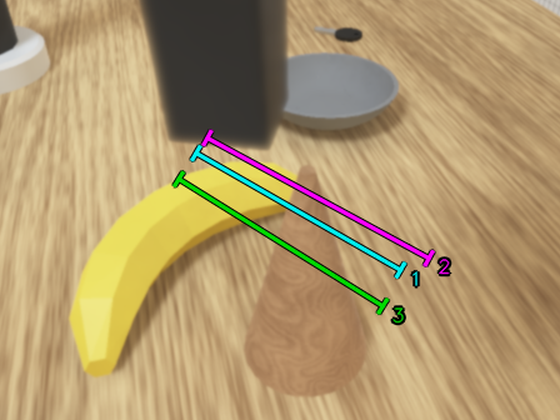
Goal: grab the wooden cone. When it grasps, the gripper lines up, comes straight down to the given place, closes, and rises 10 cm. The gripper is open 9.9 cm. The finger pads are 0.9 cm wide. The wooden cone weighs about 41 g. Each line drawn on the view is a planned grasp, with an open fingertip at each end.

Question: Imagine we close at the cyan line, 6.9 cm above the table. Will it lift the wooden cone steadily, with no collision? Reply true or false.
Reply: true
